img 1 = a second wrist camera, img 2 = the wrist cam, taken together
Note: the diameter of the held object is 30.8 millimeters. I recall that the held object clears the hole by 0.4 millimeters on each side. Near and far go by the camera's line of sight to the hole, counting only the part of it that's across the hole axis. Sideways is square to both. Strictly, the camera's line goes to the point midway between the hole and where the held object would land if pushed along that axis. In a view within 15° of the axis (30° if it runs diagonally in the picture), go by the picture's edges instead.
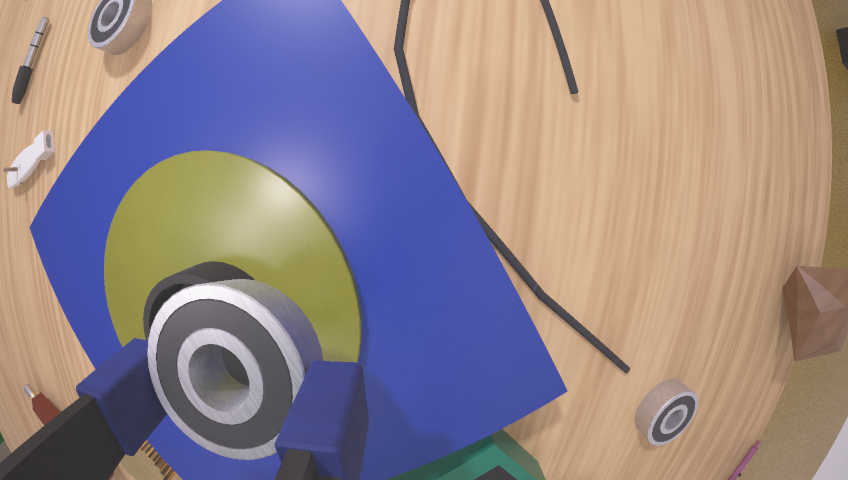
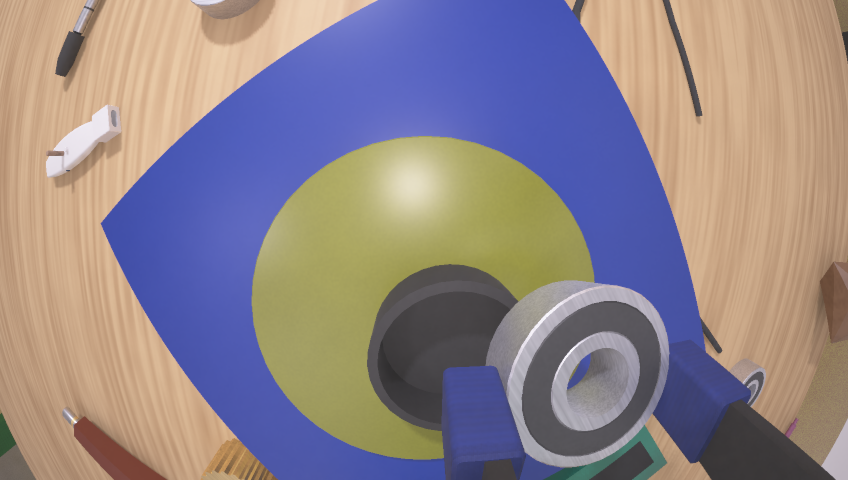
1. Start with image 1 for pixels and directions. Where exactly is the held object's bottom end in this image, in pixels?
(247, 358)
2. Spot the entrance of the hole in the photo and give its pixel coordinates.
(197, 347)
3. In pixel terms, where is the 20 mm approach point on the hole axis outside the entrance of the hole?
(148, 388)
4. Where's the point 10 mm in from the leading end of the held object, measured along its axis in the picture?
(224, 374)
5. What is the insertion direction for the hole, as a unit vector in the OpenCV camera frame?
[-0.03, -0.16, 0.99]
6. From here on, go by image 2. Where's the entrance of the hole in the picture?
(455, 364)
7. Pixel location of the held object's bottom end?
(564, 362)
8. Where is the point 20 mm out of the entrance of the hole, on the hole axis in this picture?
(470, 425)
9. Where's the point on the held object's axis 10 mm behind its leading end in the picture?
(590, 378)
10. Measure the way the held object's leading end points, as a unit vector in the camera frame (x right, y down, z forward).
[-0.07, 0.04, 1.00]
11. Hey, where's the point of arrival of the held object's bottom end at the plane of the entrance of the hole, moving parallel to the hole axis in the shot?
(547, 341)
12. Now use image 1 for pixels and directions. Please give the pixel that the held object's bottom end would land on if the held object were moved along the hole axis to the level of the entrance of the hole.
(265, 338)
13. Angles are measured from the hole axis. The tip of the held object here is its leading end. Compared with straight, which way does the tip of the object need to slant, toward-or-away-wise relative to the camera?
Toward the camera
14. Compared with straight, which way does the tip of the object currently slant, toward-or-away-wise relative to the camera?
Away from the camera
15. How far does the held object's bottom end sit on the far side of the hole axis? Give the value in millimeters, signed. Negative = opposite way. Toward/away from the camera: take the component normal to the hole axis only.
-17.5
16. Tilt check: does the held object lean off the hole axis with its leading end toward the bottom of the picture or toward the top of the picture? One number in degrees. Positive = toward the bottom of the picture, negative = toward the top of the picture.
7
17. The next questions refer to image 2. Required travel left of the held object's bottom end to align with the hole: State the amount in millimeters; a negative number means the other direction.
18.9
